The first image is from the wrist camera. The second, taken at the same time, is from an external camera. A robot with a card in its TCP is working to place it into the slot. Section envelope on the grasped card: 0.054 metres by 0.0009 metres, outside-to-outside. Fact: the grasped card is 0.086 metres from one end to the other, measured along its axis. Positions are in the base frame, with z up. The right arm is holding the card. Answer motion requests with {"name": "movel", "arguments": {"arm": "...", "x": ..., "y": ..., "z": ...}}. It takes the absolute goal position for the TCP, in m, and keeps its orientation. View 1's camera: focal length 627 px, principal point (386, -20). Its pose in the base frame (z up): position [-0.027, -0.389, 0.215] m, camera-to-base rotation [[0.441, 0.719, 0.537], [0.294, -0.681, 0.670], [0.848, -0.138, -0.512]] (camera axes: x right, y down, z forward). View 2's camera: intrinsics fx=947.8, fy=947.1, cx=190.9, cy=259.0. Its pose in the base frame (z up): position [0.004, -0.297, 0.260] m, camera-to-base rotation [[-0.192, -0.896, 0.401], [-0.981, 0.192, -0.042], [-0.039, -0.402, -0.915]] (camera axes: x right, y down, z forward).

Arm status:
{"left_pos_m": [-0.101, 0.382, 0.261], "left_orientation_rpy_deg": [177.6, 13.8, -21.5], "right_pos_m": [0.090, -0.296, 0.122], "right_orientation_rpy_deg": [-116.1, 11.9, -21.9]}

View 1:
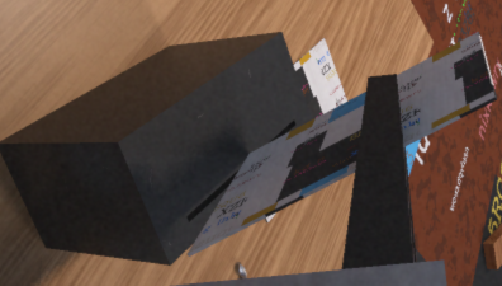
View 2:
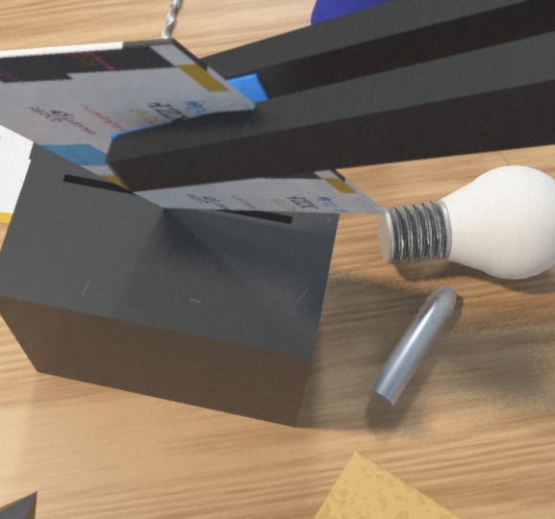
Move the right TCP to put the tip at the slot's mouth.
{"name": "movel", "arguments": {"arm": "right", "x": 0.103, "y": -0.277, "z": 0.111}}
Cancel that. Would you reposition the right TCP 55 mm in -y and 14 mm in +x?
{"name": "movel", "arguments": {"arm": "right", "x": 0.104, "y": -0.351, "z": 0.122}}
